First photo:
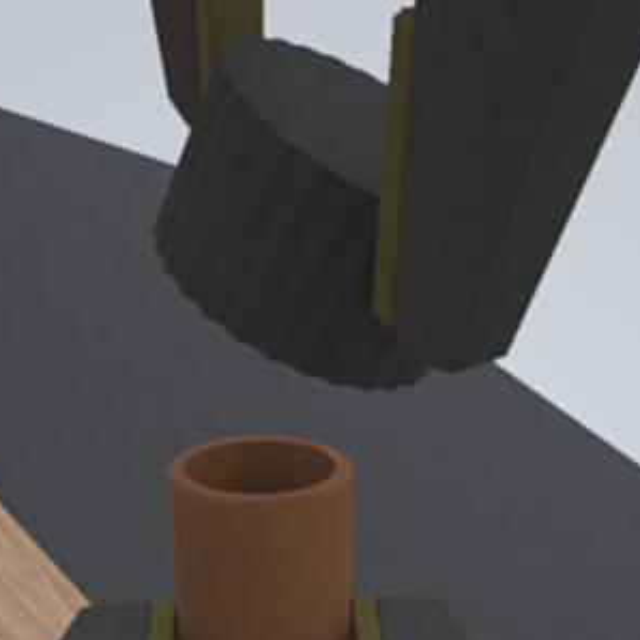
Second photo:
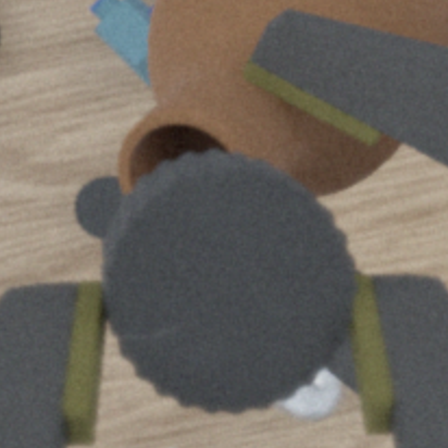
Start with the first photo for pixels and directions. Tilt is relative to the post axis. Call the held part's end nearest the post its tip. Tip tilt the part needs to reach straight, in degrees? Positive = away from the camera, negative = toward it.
-16.0°
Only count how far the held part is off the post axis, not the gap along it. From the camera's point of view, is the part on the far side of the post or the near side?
The near side
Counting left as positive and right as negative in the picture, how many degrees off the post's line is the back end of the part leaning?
-24.5°
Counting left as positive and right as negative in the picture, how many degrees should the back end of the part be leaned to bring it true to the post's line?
24.5°
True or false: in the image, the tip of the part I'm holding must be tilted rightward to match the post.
True
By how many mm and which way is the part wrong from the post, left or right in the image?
3.1 mm right
